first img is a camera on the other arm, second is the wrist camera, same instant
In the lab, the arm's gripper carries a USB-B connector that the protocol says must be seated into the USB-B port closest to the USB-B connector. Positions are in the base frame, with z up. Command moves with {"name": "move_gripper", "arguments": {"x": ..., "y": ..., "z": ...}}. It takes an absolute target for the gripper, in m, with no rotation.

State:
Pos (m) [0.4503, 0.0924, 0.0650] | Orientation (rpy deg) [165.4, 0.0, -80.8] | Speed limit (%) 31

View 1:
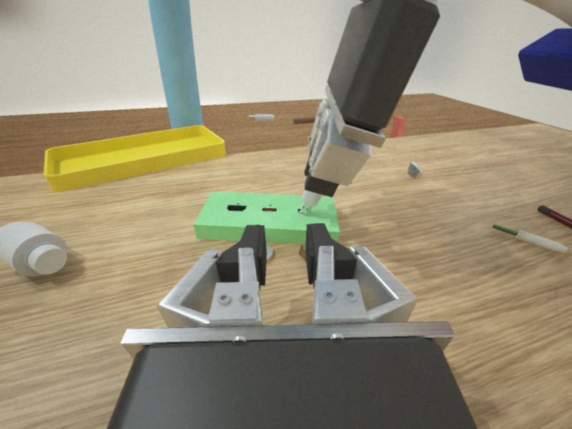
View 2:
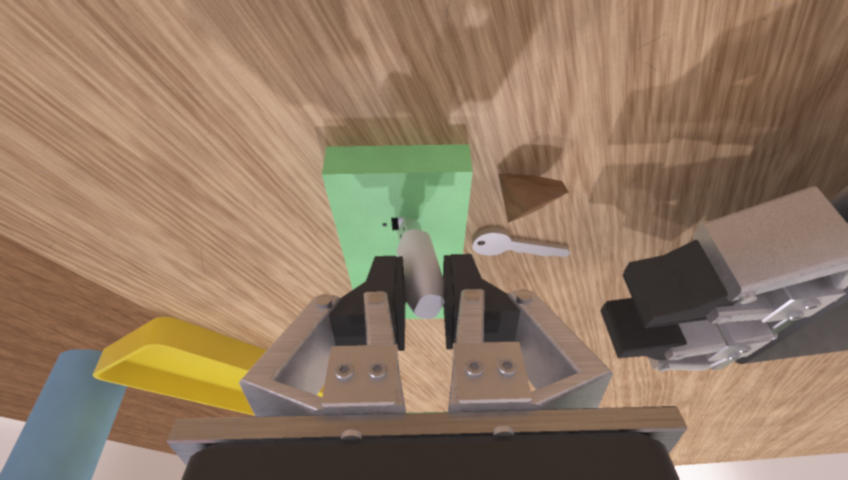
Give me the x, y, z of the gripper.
[0.4503, 0.0924, 0.0650]
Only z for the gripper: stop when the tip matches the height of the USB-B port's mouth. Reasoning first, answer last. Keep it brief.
Now at [0.4503, 0.0924, 0.0650]
Move by [0.0000, 0.0000, -0.0027]
x: 0.4503 + 0.0000 = 0.4503
y: 0.0924 + 0.0000 = 0.0924
z: 0.0650 - 0.0027 = 0.0623
=> {"name": "move_gripper", "arguments": {"x": 0.4503, "y": 0.0924, "z": 0.0623}}
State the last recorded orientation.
[165.4, 0.0, -80.8]
